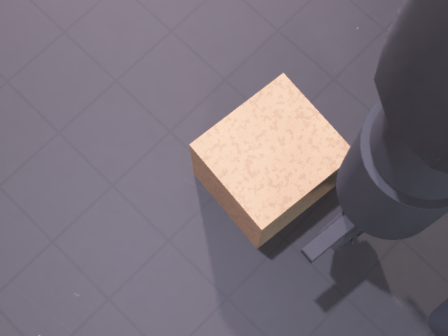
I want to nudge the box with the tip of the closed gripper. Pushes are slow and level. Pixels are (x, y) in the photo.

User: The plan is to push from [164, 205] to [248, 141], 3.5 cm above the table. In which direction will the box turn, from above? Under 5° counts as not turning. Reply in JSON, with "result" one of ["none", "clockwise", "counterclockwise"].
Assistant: {"result": "clockwise"}
